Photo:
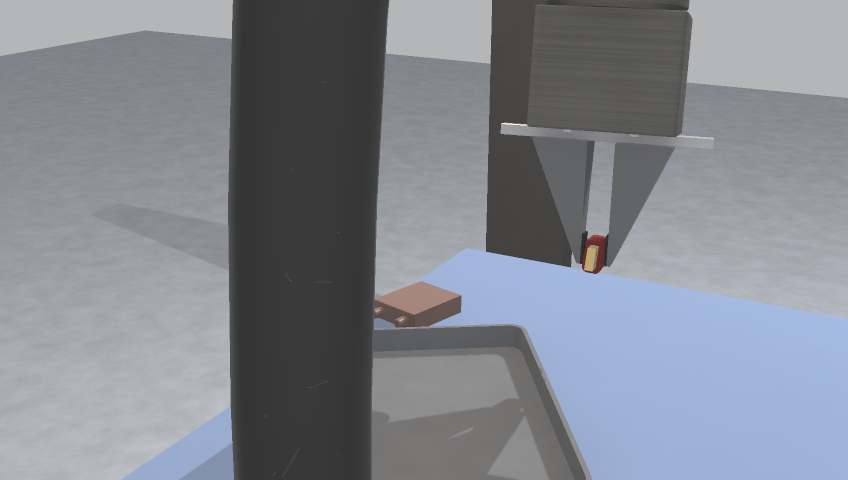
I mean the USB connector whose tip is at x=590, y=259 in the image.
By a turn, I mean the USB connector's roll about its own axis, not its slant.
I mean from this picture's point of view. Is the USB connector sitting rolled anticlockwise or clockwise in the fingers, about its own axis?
Clockwise
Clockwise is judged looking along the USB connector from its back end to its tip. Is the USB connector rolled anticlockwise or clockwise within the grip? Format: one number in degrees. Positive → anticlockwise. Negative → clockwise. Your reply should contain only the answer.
+4
